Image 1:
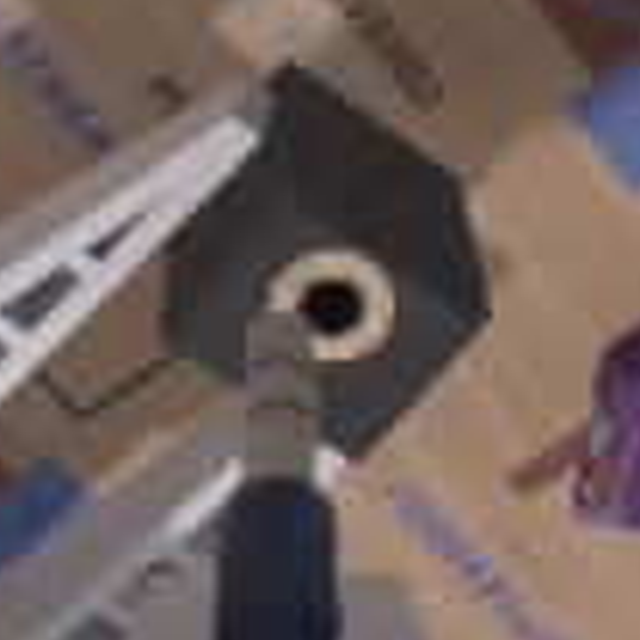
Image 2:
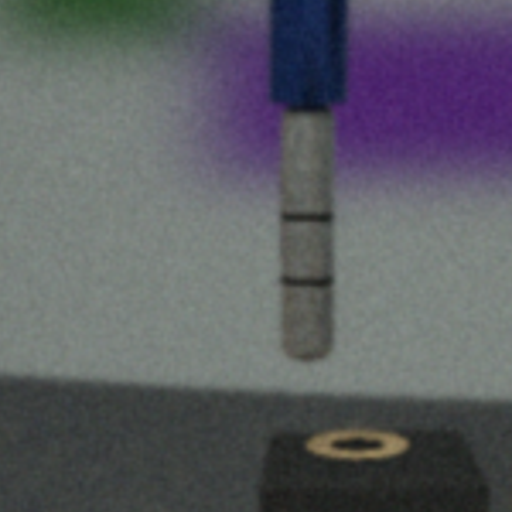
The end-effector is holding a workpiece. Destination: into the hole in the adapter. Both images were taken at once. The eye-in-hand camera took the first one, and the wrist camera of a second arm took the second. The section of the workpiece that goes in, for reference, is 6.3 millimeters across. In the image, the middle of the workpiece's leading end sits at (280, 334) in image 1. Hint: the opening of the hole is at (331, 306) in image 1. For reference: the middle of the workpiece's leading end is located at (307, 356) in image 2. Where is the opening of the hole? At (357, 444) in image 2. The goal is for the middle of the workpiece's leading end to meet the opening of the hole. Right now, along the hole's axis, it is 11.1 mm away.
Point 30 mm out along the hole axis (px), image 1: (343, 466)
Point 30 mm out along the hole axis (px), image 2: (355, 198)
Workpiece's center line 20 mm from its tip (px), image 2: (307, 189)
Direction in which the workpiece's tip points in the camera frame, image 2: [-0.01, 1.00, 0.09]
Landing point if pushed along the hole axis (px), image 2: (309, 446)
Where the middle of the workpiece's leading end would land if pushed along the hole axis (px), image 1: (279, 281)
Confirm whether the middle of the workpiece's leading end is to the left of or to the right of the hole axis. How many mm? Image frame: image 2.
6 mm left
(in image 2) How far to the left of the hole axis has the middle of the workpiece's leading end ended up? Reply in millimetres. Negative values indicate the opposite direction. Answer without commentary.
6
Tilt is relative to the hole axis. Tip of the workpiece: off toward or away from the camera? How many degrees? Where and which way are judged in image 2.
Away, 2°
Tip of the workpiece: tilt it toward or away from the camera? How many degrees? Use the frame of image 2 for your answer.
Toward, 2°
